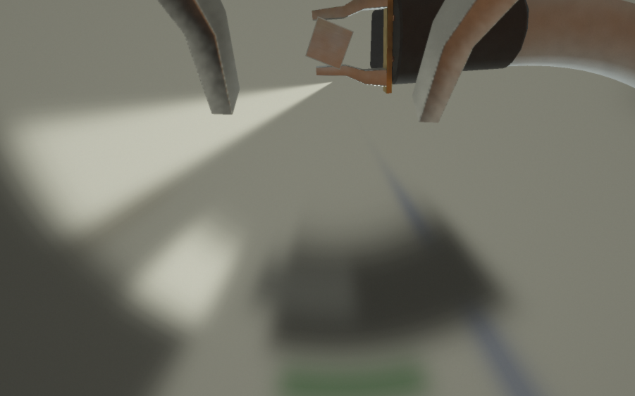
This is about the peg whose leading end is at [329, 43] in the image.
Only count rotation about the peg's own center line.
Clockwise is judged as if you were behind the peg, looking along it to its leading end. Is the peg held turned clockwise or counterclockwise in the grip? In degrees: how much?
counterclockwise, 24°
